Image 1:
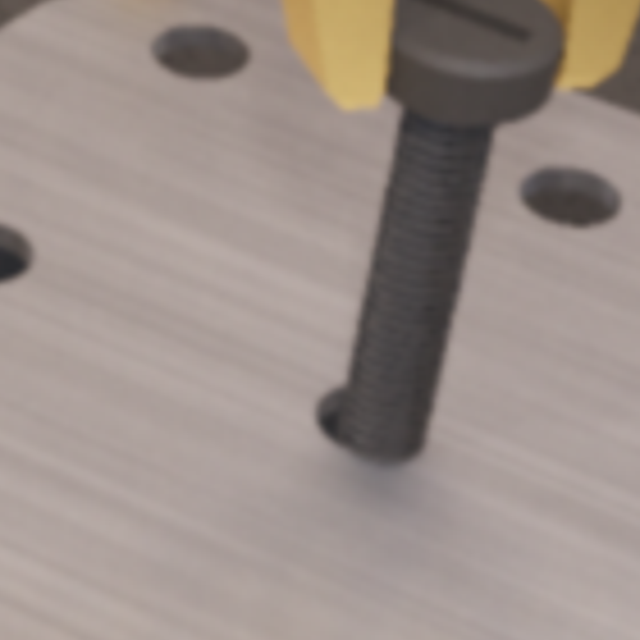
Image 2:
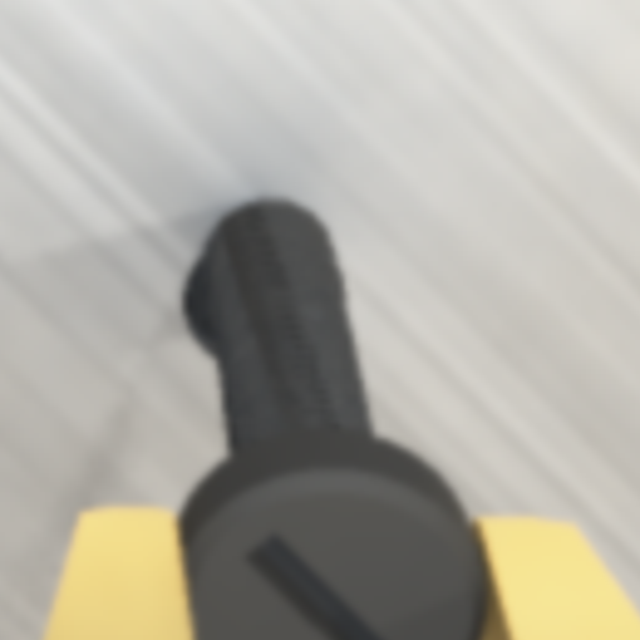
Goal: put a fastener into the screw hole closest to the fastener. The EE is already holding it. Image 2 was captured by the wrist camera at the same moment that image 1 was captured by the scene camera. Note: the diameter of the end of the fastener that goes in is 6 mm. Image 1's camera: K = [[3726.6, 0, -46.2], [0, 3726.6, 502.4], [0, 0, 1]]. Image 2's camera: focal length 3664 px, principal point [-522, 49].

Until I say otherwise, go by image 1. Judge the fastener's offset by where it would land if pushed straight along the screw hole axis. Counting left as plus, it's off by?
-1 mm

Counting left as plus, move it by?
1 mm

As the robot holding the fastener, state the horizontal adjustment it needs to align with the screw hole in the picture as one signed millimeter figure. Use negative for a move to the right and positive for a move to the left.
+1 mm

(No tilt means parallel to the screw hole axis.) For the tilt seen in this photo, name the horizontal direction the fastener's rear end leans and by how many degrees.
Right, 2°

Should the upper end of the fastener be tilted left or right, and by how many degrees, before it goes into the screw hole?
Left, 2 degrees

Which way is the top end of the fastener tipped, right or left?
It's tipped right.

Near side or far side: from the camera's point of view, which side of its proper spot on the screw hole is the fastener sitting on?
Near side

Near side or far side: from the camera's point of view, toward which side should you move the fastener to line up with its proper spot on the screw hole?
Far side
